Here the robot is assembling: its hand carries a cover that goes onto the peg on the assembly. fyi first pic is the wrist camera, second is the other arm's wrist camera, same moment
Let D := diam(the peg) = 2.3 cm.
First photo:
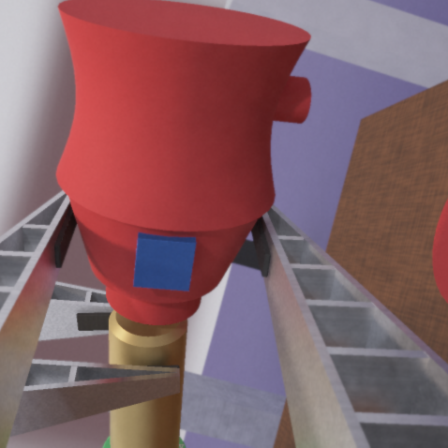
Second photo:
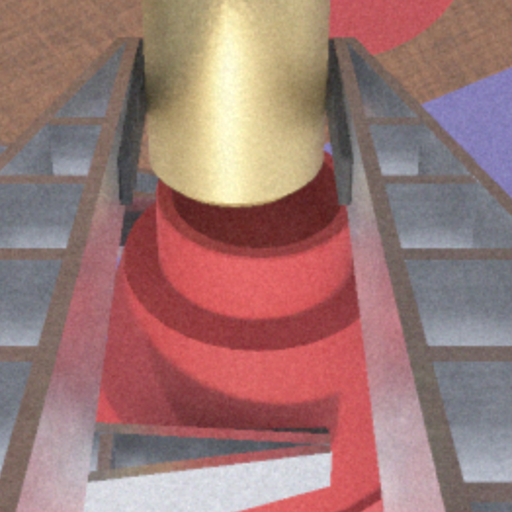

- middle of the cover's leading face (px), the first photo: x=153, y=295
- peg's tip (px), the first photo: x=148, y=315
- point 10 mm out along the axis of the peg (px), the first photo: x=149, y=286
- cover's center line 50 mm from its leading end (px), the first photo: x=172, y=130
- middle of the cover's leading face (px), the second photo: x=256, y=190
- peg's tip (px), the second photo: x=236, y=164
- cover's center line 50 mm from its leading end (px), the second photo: x=250, y=433
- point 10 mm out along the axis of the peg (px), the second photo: x=236, y=225
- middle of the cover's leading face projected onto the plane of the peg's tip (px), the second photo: x=257, y=159
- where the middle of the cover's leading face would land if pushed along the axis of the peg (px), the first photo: x=153, y=309
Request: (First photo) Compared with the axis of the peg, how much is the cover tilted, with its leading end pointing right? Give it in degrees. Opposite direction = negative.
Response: -4
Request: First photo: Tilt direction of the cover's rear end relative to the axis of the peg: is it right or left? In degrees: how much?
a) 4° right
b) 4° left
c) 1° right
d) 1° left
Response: a
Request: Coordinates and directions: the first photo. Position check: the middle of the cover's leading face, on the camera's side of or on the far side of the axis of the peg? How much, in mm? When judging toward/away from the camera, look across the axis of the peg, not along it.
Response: far side, 2.8 mm
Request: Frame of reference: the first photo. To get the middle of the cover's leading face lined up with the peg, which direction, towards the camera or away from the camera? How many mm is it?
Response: towards, 2.8 mm
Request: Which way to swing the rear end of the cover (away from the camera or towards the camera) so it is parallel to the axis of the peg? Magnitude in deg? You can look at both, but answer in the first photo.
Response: away, 1°
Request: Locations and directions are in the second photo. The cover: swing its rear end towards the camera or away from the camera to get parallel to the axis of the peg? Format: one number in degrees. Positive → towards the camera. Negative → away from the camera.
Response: 4
